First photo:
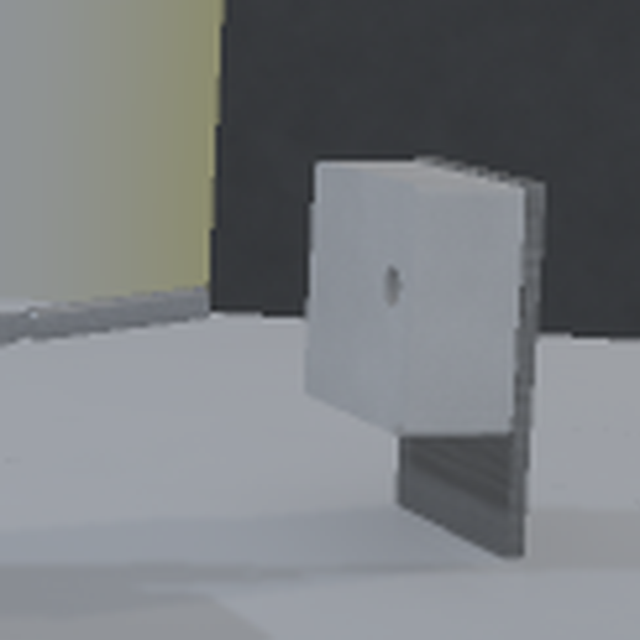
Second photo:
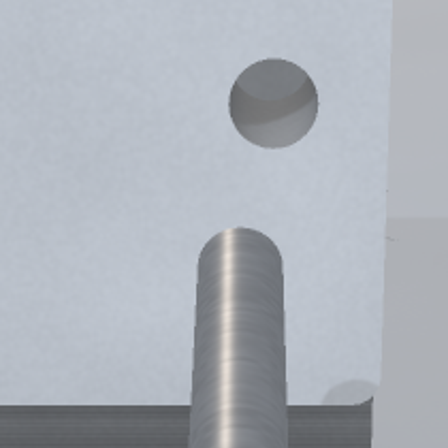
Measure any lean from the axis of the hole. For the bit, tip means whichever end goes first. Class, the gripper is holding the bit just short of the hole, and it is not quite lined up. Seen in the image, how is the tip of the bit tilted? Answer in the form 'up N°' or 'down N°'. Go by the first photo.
up 7.4°
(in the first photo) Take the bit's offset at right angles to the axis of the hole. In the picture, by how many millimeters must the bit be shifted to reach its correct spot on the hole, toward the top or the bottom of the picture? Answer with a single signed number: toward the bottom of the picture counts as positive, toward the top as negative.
-4 mm
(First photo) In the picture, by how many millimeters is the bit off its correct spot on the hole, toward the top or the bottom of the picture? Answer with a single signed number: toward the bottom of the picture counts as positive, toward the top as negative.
+4 mm
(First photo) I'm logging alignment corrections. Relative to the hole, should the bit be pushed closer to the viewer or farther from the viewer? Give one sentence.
It should be pushed closer to the viewer.
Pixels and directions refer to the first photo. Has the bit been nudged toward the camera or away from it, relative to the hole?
Away from it
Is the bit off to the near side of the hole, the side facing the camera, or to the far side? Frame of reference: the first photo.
far
